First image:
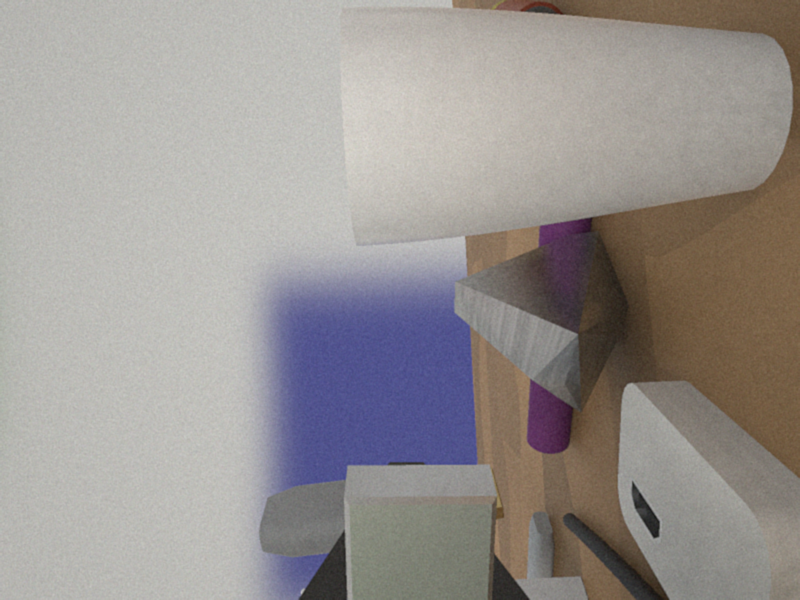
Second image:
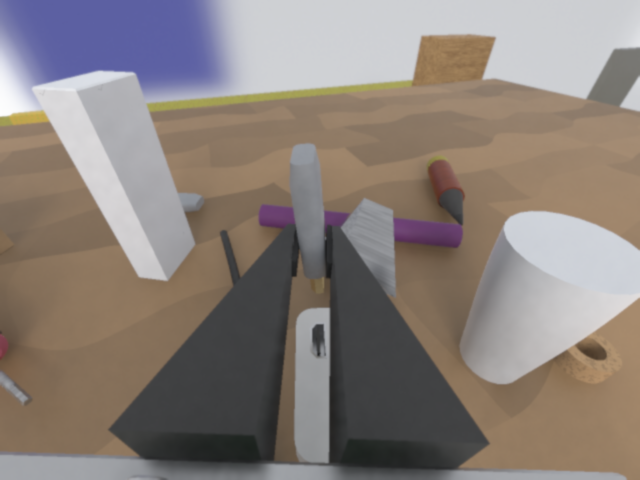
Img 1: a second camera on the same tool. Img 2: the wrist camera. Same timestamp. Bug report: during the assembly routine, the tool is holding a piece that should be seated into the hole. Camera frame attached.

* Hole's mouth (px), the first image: (644, 511)
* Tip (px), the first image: (498, 495)
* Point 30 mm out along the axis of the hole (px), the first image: (492, 518)
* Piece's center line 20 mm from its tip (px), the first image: (403, 506)
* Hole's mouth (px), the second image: (318, 339)
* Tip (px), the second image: (317, 279)
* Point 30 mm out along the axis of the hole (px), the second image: (319, 292)
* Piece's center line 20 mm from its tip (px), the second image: (313, 238)
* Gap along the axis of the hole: 28 mm
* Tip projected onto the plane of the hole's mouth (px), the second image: (317, 322)
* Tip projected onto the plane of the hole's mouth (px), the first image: (630, 489)
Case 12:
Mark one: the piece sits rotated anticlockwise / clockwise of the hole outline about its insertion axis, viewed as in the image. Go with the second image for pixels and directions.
clockwise
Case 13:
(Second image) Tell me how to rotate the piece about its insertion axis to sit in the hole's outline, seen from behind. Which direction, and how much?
Counterclockwise, 4 degrees
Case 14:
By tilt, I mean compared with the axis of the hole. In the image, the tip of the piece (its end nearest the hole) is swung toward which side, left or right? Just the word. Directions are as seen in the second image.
right
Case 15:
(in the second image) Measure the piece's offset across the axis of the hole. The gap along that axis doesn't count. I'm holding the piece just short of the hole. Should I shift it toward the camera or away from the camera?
I should shift it toward the camera.
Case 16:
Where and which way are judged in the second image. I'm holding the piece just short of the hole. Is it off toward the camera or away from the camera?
It's off away from the camera.
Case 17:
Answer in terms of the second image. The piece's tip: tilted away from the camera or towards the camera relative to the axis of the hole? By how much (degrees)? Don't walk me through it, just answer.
0°
